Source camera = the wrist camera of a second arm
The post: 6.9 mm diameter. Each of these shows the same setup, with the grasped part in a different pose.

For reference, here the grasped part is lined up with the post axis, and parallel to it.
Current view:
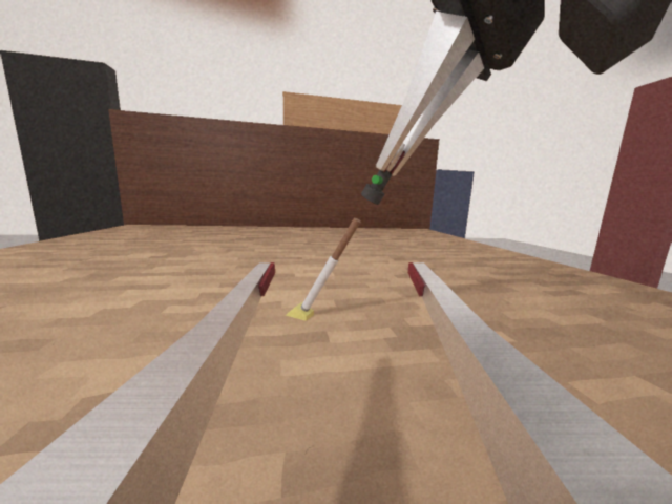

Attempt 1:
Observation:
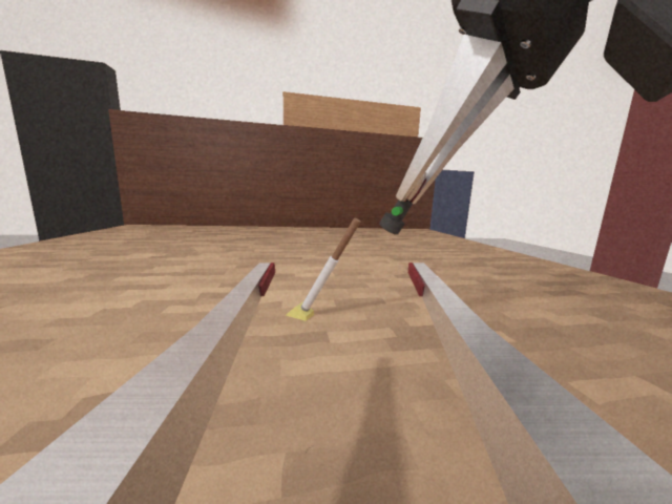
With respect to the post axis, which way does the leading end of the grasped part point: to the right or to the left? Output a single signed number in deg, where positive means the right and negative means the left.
1
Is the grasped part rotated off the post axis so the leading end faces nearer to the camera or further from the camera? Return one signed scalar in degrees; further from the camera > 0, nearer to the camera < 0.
2

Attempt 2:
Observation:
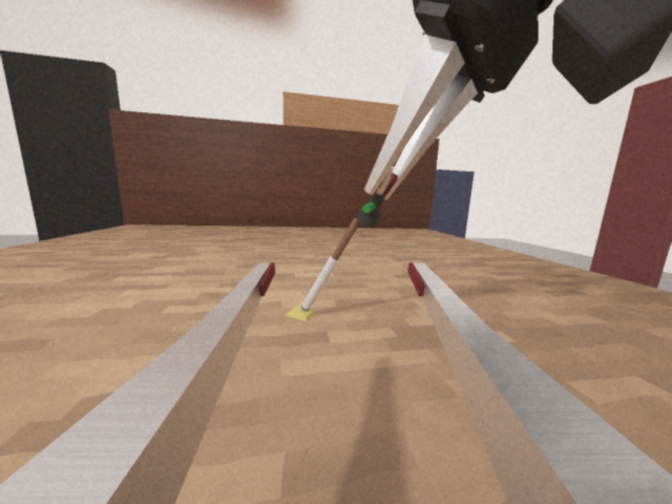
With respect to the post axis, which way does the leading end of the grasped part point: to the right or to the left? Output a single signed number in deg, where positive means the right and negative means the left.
7
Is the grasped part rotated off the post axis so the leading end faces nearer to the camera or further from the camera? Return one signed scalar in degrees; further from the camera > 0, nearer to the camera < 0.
14

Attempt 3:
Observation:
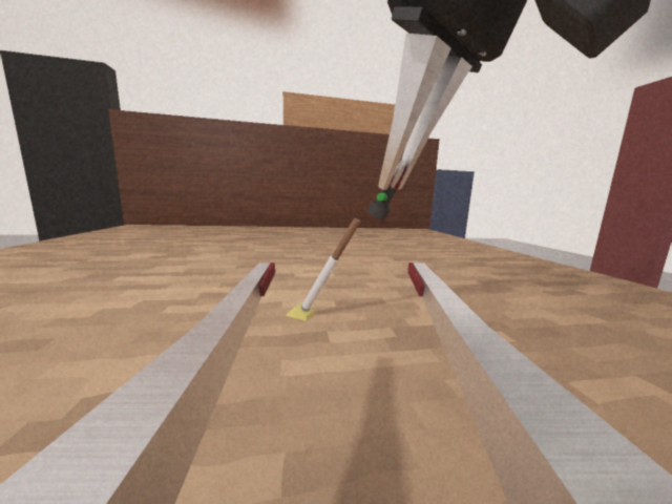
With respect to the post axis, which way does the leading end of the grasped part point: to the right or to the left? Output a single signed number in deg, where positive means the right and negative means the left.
5
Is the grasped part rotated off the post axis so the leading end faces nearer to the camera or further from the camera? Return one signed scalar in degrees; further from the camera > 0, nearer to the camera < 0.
-1

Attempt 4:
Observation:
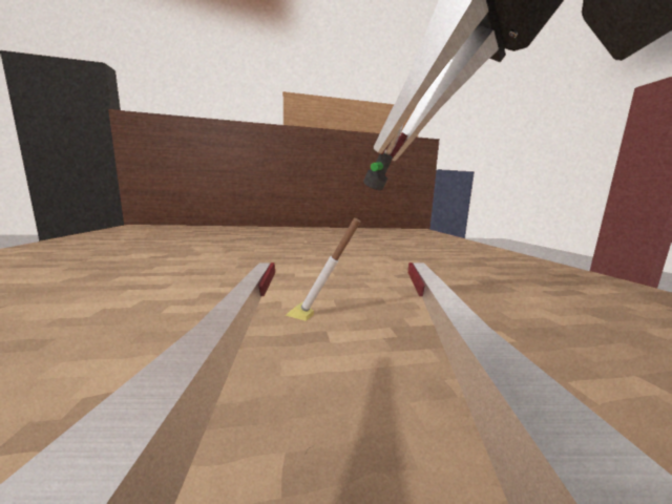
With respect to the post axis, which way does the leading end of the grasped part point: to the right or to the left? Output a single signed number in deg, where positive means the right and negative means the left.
7
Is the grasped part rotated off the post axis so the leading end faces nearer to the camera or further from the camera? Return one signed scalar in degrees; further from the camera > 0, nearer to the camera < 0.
11

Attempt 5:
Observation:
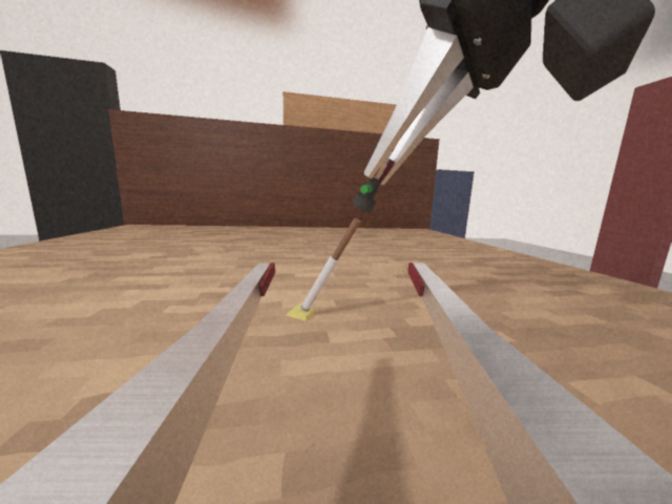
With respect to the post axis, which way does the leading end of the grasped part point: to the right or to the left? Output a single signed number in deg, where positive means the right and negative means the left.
5
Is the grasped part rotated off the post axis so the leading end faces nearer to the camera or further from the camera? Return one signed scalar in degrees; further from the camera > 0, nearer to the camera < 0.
2

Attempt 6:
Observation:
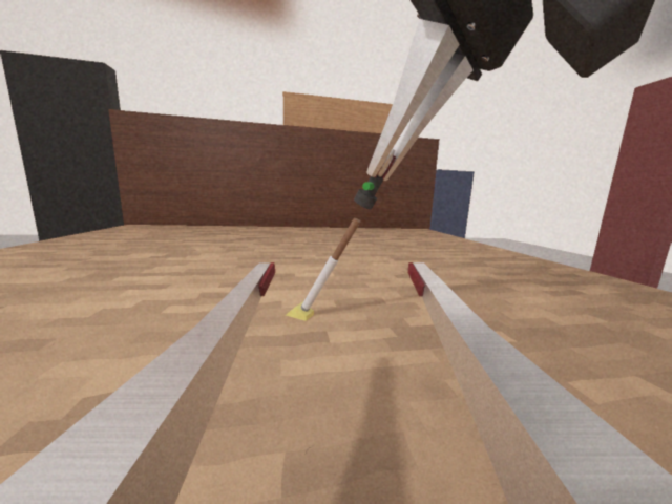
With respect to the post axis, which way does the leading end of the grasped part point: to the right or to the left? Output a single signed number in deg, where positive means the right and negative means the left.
2
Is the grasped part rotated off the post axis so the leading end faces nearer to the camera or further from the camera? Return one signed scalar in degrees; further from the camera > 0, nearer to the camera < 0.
3
